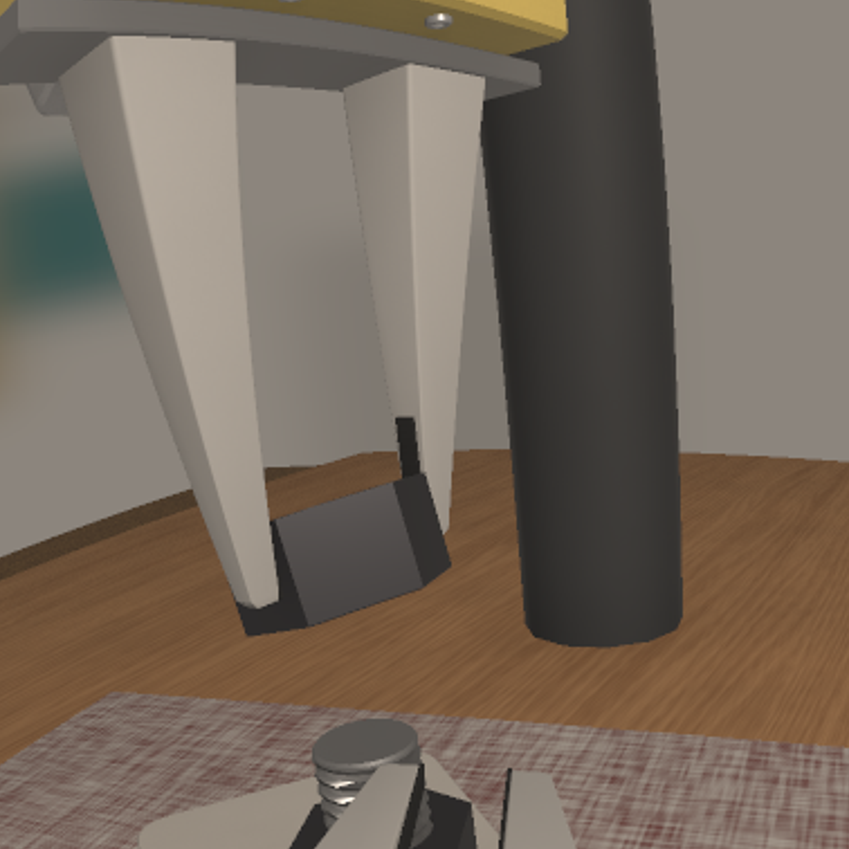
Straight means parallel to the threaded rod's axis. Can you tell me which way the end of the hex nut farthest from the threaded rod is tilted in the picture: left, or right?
Left
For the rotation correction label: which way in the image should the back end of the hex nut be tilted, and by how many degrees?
Right, 9°
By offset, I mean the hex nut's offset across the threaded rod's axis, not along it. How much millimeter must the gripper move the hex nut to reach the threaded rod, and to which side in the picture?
1.8 mm to the left
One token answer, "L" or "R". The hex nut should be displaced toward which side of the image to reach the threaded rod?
L
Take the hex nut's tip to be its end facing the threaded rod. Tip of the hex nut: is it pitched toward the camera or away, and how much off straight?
Toward, 10°
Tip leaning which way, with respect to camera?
Toward the camera.
